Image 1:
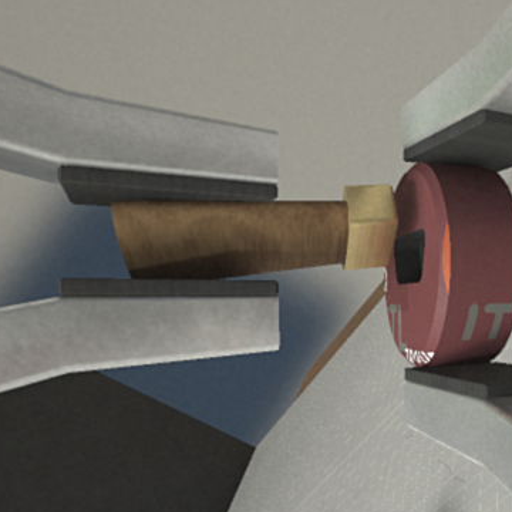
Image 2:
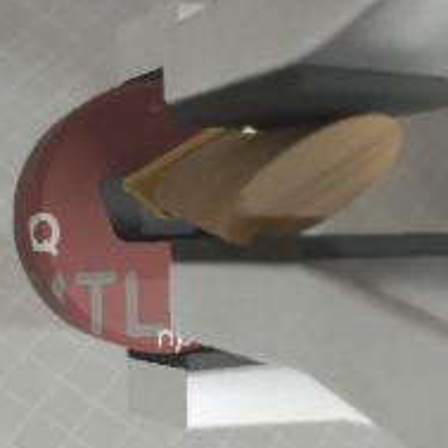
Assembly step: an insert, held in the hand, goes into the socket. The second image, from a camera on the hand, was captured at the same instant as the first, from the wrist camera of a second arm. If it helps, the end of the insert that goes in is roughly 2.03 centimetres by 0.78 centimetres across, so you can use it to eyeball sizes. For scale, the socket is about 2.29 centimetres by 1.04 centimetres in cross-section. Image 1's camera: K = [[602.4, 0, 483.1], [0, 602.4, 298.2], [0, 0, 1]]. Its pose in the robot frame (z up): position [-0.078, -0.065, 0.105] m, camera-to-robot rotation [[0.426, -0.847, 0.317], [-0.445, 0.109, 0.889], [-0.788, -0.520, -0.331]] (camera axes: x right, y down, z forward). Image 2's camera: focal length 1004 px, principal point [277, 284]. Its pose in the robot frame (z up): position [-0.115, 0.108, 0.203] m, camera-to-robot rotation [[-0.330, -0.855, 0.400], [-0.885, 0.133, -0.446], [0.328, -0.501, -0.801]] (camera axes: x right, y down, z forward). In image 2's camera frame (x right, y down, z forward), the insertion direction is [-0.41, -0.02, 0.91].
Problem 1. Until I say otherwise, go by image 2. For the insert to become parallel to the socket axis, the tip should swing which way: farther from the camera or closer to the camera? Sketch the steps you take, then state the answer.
If it were straight, the insert would be seen about 20° from end-on
It's seen about 17° from end-on
Its tail end leans 20 - 17 = 3° closer to the camera, so its tip points farther from the camera
Answer: Closer

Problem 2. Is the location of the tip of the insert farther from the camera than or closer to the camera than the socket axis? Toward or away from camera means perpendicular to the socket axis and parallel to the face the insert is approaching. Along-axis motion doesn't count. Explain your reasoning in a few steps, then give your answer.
Image 2: tip at [189, 170], socket at [172, 208]
Image 1: tip at [389, 230], socket at [408, 258]
Let g be the gap along the axis, d the offset away from image 2's camera, and s the offset downward in image 2
s ≈ -5.1 mm
In image 2 it looks 3.3 mm out along the axis: 0.31 g + 0.95 d + 0.05 s = 3.3
In image 1 it looks 4.0 mm out along the axis: 0.96 g - 0.28 d - 0.07 s = 4.0
Solving: g = 4.5 mm, d = 2.3 mm
Answer: Farther

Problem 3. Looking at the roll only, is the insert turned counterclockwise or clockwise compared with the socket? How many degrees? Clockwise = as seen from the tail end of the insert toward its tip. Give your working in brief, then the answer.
Across its tip, its midline runs from [176, 148] to [201, 191]
Matched to the socket, that would run from [189, 144] to [188, 194]
So it's rolled about 31° counterclockwise
Answer: Counterclockwise, 31 degrees

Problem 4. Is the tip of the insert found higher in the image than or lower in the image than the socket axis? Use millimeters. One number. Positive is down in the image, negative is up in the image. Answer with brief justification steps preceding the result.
Tip at [189, 170], socket at [172, 208]
Gap along the axis ≈ 4.4 mm
Pushed straight in, it lands at [179, 172]
Its miss has a component of 33.8 px up in the image
Scale that way ≈ 6.57 px/mm
Offset = 33.8 / 6.57 = 5.1 mm
Answer: -5.1

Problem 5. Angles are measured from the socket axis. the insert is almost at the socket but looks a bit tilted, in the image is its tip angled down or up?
its tip is angled up.

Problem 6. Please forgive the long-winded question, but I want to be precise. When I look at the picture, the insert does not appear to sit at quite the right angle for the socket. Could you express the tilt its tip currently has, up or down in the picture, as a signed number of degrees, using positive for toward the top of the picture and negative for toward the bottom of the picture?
+5°

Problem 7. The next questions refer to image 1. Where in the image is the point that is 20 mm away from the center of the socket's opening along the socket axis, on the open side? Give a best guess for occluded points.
[308, 256]

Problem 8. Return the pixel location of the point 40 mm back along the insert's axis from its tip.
[167, 245]

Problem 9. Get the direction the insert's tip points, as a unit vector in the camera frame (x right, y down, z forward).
[0.92, -0.11, 0.37]

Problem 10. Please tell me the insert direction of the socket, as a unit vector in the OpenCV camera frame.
[0.92, 0.00, 0.40]

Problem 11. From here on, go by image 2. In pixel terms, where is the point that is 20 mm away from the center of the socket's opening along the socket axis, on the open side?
[218, 201]

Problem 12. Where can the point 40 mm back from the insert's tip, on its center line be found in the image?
[293, 177]

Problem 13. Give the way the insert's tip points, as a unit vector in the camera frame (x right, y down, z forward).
[-0.37, -0.13, 0.92]

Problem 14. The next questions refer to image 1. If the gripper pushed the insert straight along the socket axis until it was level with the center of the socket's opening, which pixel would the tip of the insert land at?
[409, 231]

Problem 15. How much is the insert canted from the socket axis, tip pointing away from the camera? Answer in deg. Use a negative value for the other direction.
-1

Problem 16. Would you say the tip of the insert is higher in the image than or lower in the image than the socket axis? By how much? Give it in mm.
Higher, 5.6 mm

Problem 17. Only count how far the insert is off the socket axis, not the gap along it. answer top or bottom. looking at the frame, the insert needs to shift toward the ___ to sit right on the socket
bottom
